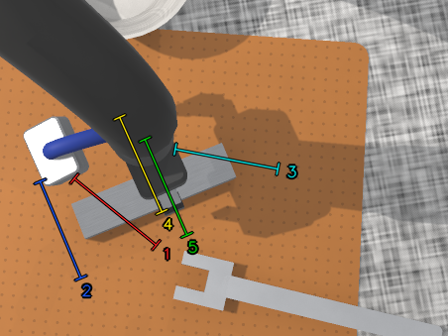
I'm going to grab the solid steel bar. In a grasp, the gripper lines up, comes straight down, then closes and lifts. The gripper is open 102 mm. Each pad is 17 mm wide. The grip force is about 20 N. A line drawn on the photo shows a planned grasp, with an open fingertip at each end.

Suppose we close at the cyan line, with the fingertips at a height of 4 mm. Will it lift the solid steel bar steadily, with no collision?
No
